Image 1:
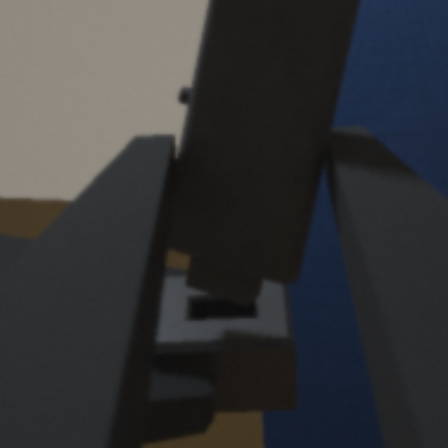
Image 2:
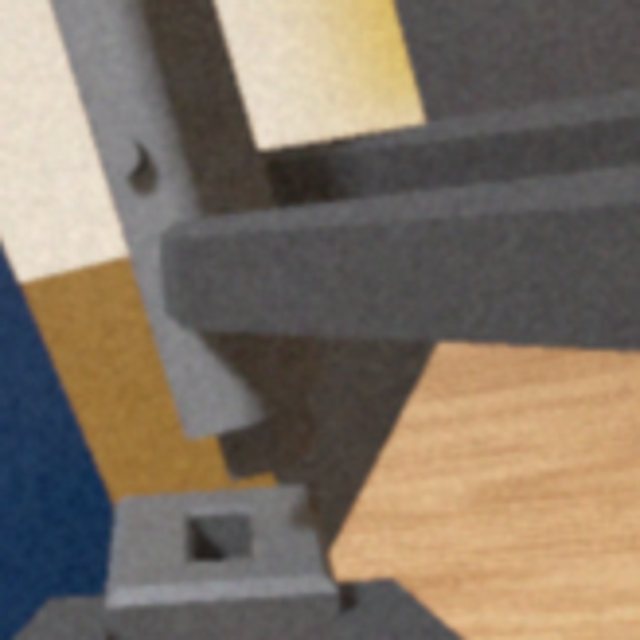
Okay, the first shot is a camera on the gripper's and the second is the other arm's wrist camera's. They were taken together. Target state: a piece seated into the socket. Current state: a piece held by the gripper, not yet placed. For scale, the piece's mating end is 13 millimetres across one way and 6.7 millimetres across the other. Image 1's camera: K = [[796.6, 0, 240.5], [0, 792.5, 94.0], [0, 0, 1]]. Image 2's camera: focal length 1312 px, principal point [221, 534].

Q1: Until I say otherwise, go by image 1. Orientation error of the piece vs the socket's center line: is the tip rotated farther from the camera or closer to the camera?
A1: closer
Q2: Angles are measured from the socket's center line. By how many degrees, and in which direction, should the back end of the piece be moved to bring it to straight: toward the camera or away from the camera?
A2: 13°, toward the camera
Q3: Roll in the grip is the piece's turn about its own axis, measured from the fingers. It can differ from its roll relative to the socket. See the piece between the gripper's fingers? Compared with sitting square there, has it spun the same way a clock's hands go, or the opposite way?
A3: It has spun the same way as a clock's hands, by 19°.
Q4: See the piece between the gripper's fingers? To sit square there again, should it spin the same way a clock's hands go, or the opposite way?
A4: It should spin the opposite way to a clock's hands, by 19°.
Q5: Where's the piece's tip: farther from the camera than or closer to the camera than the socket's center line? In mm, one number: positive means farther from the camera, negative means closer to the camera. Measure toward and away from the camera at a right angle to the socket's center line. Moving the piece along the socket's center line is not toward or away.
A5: -7
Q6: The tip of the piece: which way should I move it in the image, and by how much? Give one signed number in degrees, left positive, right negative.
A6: -15°
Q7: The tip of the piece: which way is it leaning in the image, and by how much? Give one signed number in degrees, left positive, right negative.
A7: 15°
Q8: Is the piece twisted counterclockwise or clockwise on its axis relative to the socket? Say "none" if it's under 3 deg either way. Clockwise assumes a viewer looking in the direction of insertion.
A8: clockwise
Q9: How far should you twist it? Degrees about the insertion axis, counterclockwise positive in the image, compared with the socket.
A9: +20
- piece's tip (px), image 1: [222, 291]
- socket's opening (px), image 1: [223, 306]
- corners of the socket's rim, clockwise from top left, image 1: [190, 297], [256, 294], [257, 315], [189, 318]
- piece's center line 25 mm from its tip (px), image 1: [249, 164]
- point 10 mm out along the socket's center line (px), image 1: [220, 263]
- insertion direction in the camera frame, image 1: [0.04, 0.94, 0.35]
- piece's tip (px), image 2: [277, 462]
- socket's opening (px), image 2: [222, 532]
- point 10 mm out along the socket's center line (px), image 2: [216, 450]
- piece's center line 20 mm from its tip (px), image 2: [224, 288]
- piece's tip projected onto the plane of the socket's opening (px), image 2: [279, 527]
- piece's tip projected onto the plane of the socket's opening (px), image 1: [224, 326]
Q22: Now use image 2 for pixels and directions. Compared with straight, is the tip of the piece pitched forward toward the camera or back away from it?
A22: The tip is pitched forward toward the camera.
